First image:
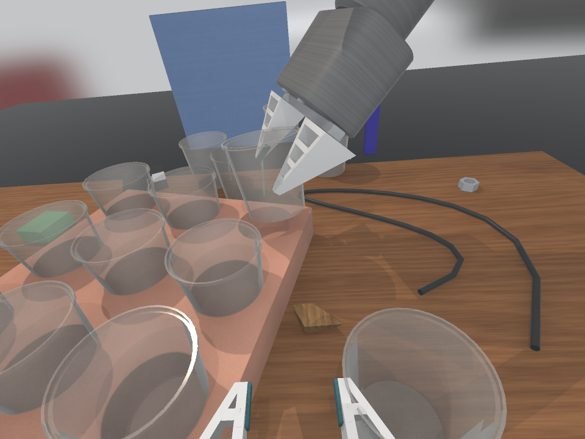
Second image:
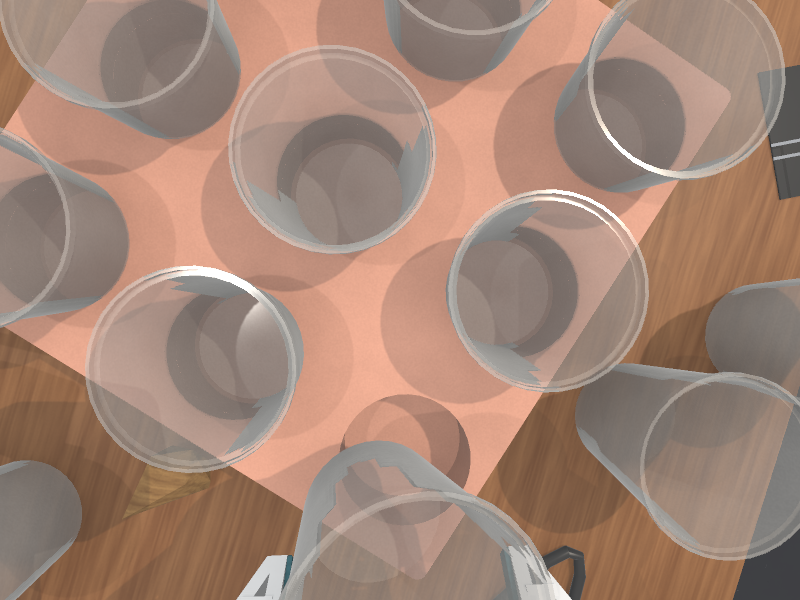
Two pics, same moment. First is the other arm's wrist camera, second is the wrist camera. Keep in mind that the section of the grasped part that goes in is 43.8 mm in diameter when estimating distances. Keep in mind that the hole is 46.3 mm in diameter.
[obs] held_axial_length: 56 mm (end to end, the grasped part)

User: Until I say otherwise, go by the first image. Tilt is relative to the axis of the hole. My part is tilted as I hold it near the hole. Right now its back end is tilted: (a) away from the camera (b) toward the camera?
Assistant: a

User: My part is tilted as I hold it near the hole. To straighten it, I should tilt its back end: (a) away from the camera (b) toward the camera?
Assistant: b

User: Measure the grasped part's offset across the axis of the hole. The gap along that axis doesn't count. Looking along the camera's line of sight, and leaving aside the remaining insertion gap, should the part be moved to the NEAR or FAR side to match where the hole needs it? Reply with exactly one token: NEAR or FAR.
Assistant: FAR

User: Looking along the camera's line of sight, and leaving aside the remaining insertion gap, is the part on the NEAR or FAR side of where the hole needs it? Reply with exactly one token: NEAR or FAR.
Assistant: NEAR

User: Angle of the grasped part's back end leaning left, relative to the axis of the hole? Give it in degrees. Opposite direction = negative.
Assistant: +4.2

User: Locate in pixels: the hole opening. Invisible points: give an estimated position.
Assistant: [265, 221]

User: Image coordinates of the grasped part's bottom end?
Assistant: [277, 208]

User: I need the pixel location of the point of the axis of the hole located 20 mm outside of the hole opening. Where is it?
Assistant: [262, 201]

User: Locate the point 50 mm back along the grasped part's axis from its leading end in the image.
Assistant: [262, 145]

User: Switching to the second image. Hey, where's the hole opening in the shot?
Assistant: [405, 459]

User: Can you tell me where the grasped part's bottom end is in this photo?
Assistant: [375, 511]

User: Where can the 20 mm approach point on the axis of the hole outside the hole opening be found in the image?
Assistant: [408, 484]

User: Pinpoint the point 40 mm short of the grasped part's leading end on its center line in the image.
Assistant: [403, 590]

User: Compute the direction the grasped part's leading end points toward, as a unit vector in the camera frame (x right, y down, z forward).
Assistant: [-0.21, 0.03, 0.98]

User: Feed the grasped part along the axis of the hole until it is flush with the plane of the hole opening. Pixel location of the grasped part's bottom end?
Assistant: [376, 487]

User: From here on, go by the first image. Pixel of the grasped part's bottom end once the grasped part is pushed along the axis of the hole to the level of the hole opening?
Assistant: [279, 226]

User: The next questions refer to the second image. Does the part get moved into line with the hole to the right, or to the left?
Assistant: right

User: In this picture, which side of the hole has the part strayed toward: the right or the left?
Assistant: It has strayed toward the left.
